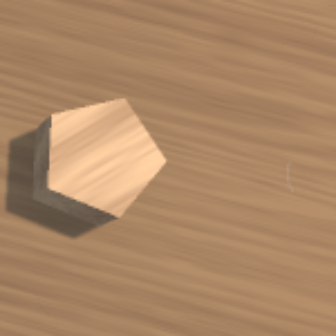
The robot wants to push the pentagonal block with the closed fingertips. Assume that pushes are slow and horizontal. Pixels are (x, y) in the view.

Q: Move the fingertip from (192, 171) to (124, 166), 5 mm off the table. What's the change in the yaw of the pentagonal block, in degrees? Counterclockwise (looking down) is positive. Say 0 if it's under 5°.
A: 0

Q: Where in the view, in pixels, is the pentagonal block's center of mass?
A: (92, 161)
